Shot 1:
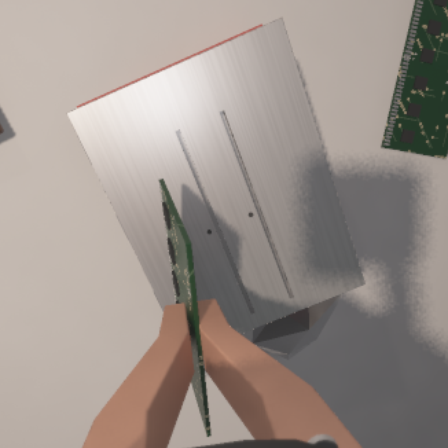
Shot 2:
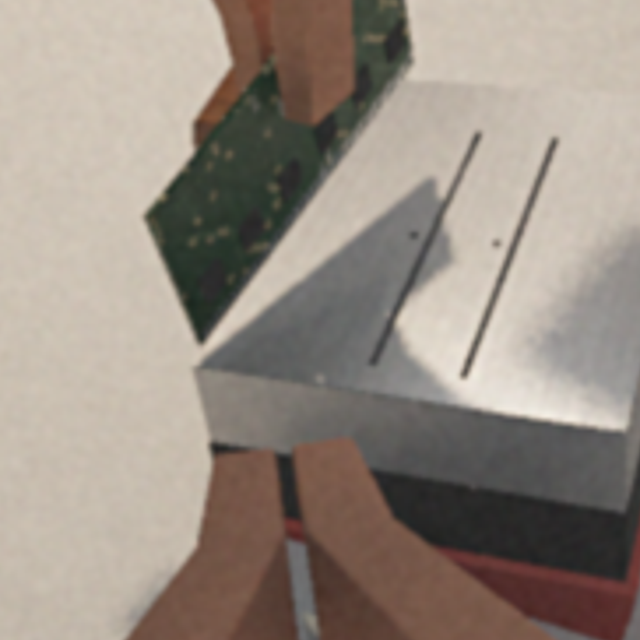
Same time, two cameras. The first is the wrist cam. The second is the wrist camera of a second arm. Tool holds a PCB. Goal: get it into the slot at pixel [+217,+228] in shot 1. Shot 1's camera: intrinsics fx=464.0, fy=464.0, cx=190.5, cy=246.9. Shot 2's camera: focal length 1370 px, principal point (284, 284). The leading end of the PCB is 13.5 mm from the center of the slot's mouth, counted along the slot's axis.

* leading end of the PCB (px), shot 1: (174, 277)
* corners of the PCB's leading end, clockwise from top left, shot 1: (159, 184), (163, 183), (185, 349), (182, 350)
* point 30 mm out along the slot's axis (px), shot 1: (227, 252)
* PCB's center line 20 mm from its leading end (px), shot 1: (185, 309)
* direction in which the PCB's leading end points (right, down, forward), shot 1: [-0.22, -0.52, 0.82]
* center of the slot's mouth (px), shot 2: (431, 237)
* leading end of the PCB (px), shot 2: (312, 196)
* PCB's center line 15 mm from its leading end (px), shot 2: (300, 151)
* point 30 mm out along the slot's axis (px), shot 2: (420, 120)
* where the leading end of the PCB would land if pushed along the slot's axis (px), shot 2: (320, 246)
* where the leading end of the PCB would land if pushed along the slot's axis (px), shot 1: (173, 265)

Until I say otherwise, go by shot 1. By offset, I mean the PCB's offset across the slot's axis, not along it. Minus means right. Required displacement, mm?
-21.6 mm

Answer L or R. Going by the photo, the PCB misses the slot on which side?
L

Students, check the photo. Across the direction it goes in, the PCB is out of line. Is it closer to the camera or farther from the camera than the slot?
Farther

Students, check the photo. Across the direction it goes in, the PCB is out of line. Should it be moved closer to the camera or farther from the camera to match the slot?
Closer

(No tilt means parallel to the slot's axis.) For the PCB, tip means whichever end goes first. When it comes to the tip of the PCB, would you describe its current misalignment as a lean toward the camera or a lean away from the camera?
Toward

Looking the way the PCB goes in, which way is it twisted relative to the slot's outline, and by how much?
Clockwise, 15°

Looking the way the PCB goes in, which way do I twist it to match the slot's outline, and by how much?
Counterclockwise, 15°

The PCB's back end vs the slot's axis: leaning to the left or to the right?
right

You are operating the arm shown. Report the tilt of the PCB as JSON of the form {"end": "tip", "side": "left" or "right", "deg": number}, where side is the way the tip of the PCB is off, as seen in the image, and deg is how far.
{"end": "tip", "side": "left", "deg": 6}
